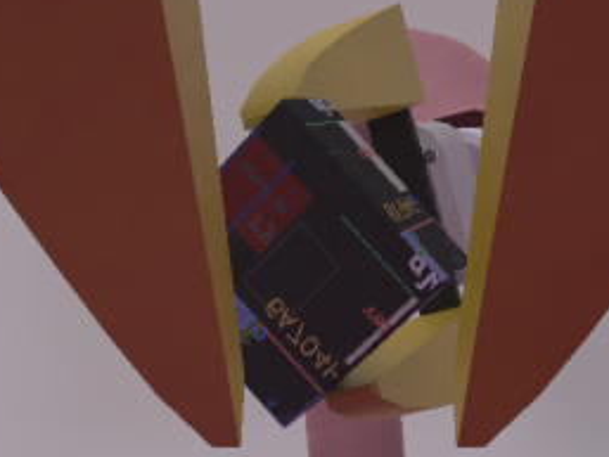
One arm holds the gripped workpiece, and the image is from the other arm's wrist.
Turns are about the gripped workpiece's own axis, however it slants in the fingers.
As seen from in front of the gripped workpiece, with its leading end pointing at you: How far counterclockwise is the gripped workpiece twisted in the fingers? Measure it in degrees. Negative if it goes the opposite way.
27

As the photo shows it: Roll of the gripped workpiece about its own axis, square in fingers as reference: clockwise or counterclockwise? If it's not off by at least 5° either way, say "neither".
Counterclockwise

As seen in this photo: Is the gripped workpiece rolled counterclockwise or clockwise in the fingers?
Counterclockwise
